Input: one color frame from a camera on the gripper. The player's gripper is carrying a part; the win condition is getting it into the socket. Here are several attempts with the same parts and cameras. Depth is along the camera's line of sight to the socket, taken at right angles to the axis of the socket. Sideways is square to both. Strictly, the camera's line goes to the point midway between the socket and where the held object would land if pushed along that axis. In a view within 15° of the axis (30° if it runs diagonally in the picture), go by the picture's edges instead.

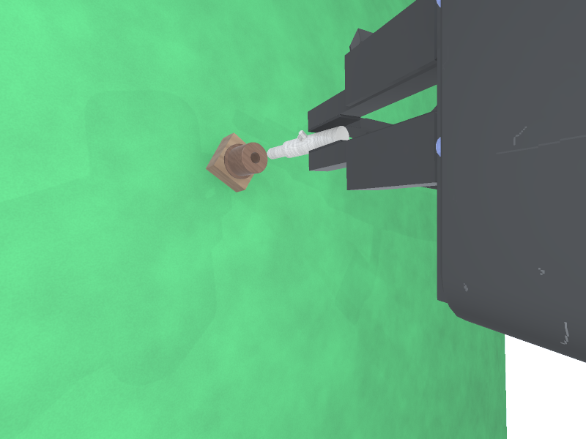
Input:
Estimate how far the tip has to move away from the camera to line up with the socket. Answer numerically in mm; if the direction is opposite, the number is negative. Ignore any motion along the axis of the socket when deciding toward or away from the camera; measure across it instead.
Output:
0
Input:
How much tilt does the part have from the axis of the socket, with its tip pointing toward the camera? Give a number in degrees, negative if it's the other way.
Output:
0
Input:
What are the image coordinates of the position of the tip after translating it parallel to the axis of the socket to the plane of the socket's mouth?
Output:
(255, 157)

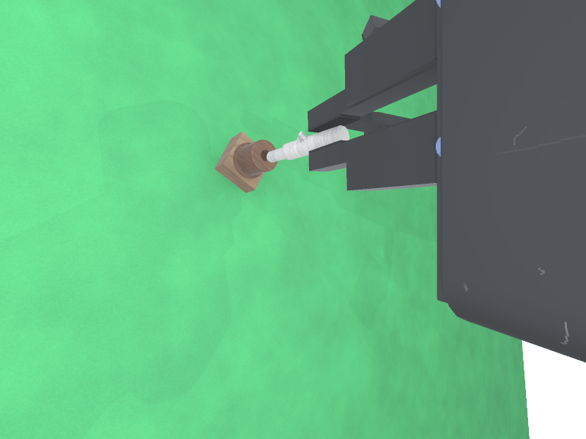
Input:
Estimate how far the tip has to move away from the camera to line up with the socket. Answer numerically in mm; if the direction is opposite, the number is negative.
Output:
3
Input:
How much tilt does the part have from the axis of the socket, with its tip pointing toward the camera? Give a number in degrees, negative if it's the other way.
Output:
1
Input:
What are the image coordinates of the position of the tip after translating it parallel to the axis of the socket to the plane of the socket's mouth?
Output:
(263, 159)

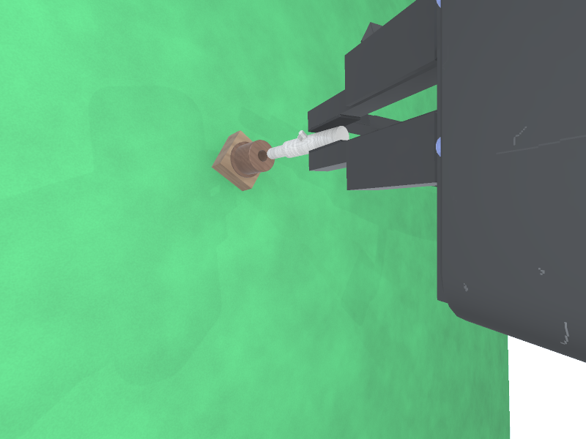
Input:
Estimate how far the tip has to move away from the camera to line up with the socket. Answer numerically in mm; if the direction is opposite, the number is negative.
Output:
1
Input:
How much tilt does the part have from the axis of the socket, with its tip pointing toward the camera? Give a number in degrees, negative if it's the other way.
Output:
0
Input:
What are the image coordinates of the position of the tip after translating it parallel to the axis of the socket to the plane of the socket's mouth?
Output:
(260, 156)

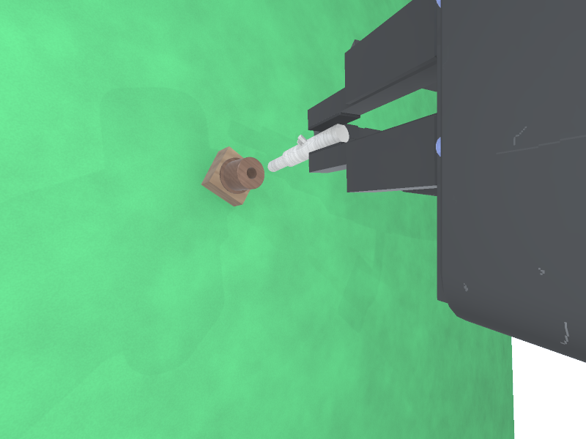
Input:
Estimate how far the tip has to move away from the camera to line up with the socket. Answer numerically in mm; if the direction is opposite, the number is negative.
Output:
-6
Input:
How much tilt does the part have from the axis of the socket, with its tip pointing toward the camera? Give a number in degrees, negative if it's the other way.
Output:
3
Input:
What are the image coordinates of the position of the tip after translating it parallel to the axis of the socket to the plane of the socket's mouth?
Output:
(259, 169)

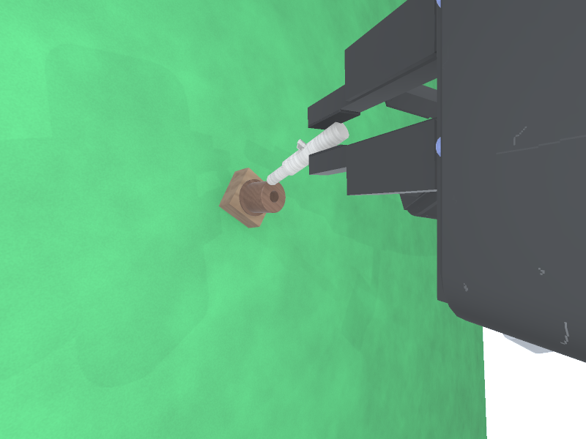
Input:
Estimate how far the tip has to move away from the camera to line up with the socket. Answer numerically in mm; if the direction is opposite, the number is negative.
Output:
4
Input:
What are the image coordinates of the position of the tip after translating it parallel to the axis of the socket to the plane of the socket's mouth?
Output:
(267, 181)

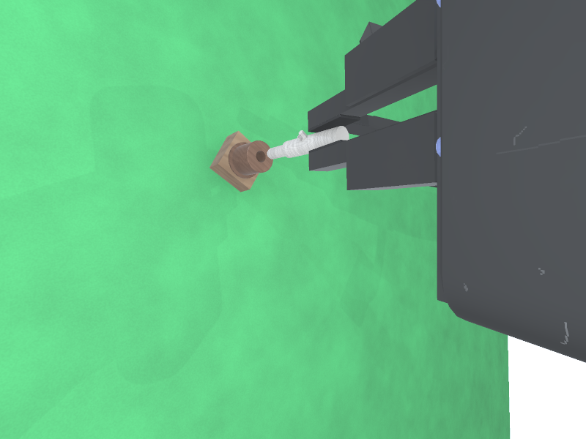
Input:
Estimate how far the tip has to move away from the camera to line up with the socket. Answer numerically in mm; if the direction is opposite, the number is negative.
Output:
0
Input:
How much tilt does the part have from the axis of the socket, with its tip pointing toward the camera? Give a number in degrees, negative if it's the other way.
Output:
0
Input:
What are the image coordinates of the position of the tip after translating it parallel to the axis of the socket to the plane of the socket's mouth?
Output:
(261, 156)

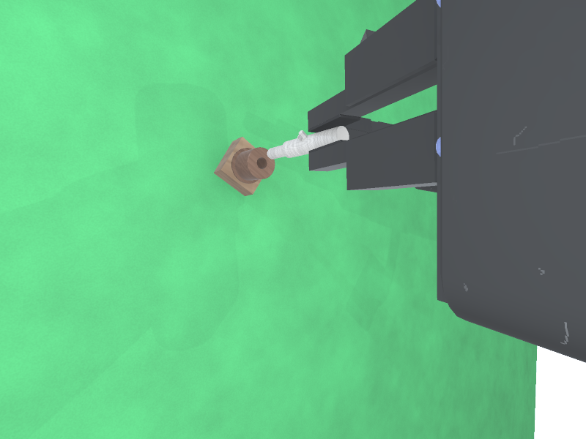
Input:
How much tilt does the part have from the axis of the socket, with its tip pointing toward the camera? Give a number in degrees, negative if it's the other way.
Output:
6
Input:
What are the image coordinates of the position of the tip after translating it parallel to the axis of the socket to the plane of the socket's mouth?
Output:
(261, 156)

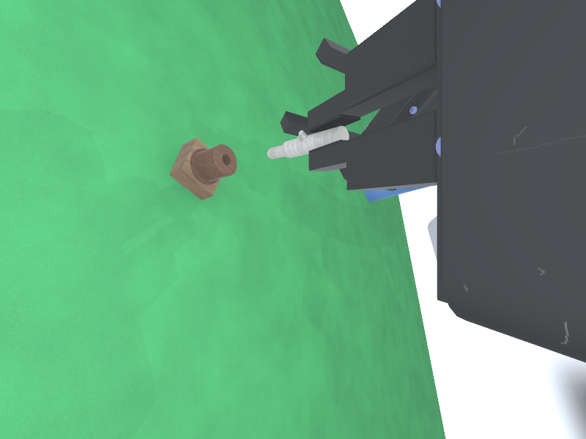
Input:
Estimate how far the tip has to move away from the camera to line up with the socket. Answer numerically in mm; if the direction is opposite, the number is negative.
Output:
-7
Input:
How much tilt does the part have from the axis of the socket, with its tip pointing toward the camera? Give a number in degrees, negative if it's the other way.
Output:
-19
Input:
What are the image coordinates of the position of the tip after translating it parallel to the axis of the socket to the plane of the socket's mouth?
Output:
(235, 164)
